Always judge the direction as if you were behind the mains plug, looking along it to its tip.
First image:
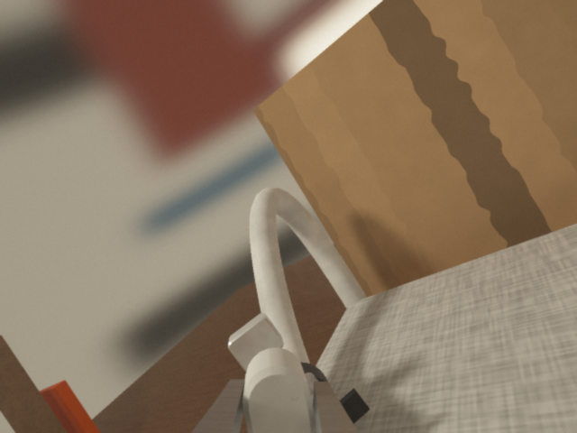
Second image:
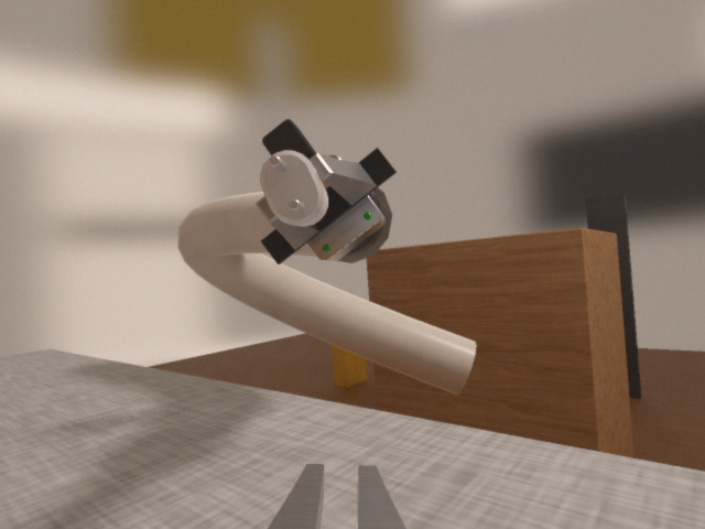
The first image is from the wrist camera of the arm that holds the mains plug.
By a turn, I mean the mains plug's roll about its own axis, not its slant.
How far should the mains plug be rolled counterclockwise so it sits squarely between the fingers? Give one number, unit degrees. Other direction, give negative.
-14

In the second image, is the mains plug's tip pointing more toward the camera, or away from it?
Toward

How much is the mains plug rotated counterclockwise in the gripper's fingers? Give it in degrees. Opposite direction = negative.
14
